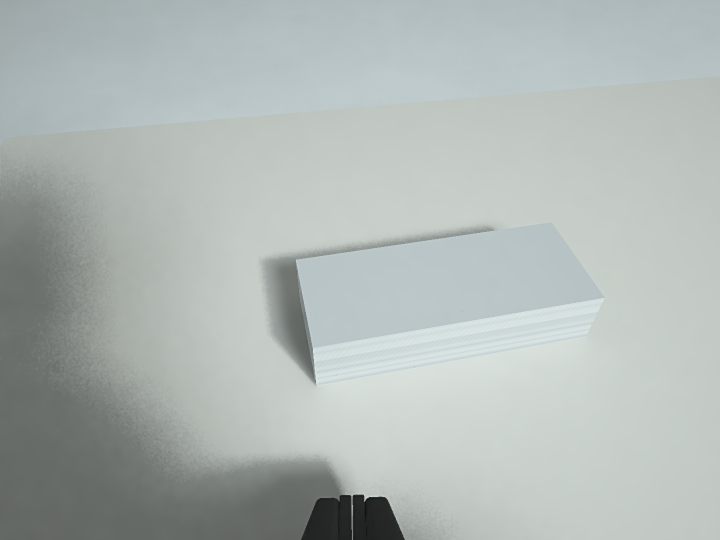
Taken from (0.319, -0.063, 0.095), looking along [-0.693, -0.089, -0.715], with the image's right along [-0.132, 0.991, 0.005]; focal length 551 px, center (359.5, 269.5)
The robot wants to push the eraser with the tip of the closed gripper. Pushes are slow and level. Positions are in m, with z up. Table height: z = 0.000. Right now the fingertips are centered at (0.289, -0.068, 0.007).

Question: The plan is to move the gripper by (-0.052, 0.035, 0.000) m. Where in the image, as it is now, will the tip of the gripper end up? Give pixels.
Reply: (547, 300)

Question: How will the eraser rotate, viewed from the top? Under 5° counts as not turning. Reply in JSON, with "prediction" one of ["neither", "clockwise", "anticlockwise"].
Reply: {"prediction": "anticlockwise"}

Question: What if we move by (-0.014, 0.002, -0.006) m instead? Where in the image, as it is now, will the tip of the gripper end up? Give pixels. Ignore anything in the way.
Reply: (373, 463)
